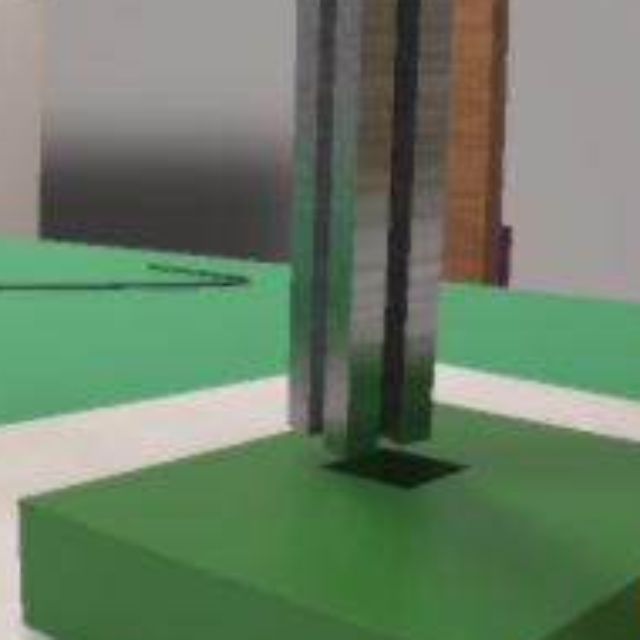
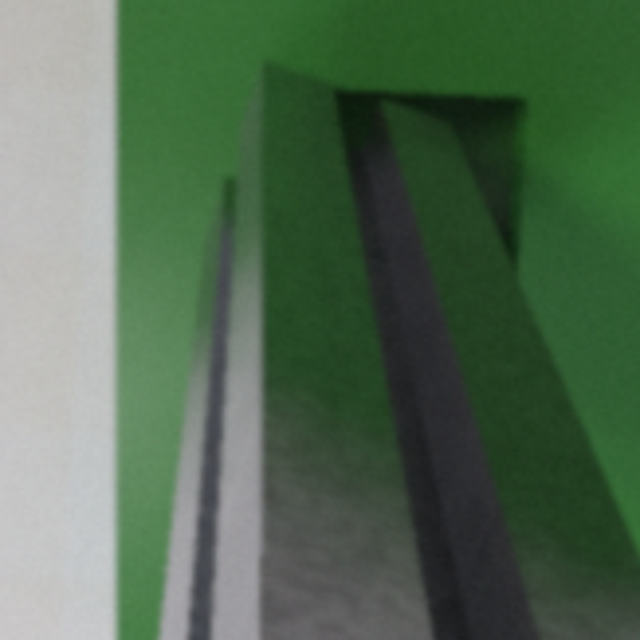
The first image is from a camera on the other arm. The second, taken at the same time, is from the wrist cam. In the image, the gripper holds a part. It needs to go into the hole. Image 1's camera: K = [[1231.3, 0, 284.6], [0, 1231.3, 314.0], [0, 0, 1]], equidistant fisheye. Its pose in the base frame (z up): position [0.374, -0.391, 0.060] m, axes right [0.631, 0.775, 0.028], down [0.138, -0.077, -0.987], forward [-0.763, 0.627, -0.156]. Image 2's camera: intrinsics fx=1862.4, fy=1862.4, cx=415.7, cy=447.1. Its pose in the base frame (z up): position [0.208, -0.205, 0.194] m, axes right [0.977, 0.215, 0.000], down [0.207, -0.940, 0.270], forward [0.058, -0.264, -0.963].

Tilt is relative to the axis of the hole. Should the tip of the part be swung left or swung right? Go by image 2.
It should be swung right.
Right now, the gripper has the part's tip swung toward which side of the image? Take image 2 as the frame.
Left
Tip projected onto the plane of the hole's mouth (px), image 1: (357, 455)
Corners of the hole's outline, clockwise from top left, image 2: (328, 88), (528, 97), (516, 294), (322, 286)
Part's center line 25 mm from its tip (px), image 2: (333, 247)
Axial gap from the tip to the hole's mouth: 4.8 mm
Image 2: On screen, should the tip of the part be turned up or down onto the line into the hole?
down
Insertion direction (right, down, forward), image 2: [0.00, -0.27, 0.96]
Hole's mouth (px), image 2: (423, 193)
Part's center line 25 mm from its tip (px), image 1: (363, 308)
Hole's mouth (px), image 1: (395, 467)
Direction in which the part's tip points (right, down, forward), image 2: [-0.08, -0.37, 0.93]
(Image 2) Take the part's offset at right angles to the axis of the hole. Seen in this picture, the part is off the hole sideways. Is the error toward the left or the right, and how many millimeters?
Toward the left, 10.2 mm
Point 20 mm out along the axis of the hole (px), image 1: (400, 363)
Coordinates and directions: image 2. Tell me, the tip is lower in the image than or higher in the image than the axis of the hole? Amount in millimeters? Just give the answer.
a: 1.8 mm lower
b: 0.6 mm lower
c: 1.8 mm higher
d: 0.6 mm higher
c
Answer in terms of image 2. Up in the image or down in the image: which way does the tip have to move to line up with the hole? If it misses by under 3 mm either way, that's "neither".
neither
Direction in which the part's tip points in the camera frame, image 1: [-0.02, 0.96, 0.28]
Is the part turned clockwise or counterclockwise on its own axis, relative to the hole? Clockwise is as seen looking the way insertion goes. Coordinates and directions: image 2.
Clockwise
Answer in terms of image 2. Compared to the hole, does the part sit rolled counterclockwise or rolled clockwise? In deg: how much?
17° clockwise
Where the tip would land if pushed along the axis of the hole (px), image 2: (327, 176)
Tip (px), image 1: (358, 431)
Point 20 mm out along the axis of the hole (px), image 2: (424, 222)
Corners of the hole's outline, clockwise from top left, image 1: (317, 467), (384, 446), (472, 467), (408, 490)
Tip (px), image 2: (325, 182)
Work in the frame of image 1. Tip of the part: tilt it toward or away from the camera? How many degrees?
Toward, 7°
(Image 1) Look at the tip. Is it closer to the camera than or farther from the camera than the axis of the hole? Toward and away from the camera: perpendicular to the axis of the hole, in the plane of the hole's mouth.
Farther
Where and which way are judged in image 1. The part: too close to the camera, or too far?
Too far
